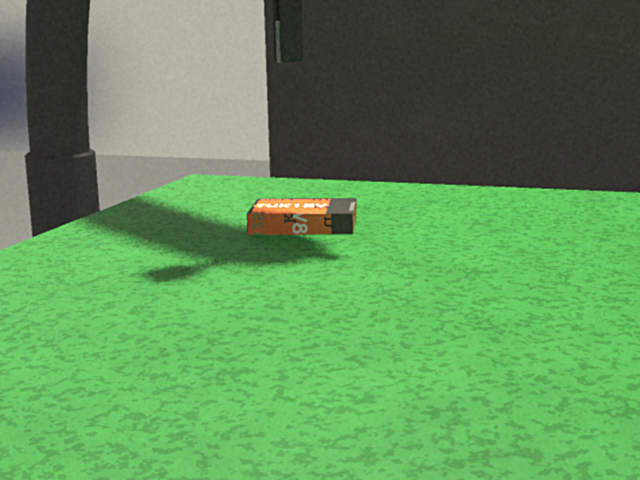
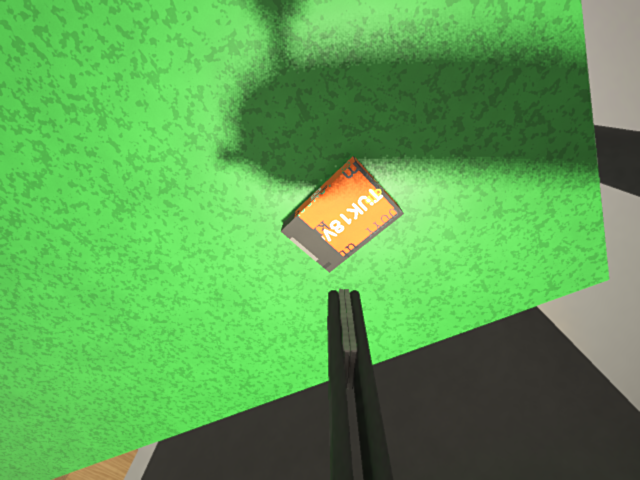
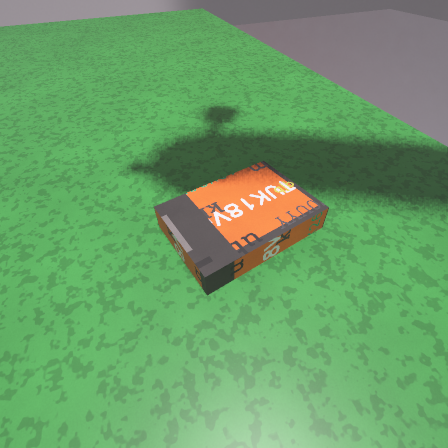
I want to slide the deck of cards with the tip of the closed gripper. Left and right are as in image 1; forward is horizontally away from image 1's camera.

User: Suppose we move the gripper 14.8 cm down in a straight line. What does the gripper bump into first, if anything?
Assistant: The deck of cards
